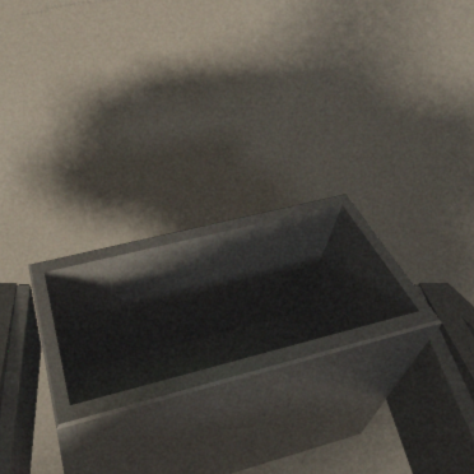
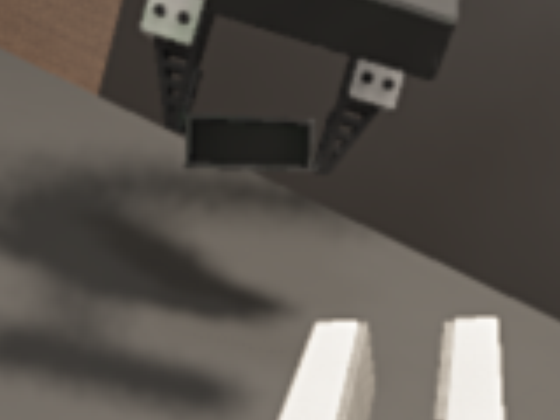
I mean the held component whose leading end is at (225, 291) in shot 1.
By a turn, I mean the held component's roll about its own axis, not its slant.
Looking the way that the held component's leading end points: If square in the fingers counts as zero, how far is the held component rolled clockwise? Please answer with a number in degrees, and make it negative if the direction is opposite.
15
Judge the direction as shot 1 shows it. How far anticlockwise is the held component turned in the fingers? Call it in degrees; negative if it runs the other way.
15
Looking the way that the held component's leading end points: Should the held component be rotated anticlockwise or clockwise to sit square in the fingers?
Anticlockwise
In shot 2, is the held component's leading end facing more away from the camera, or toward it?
Toward
